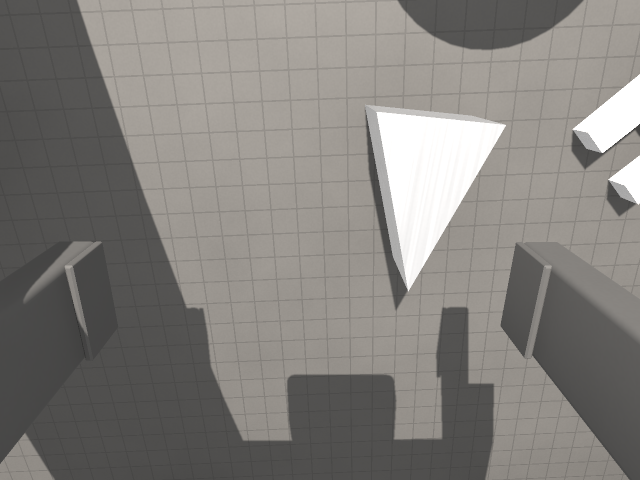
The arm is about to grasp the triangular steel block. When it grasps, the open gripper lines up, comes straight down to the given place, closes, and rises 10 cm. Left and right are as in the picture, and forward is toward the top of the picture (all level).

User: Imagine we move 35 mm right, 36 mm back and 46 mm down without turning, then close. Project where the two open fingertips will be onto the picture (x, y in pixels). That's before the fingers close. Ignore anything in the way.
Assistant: (274, 314) and (532, 313)

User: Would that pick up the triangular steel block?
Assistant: No

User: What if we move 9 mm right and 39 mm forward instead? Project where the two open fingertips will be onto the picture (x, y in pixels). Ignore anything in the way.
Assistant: (119, 122) and (574, 125)
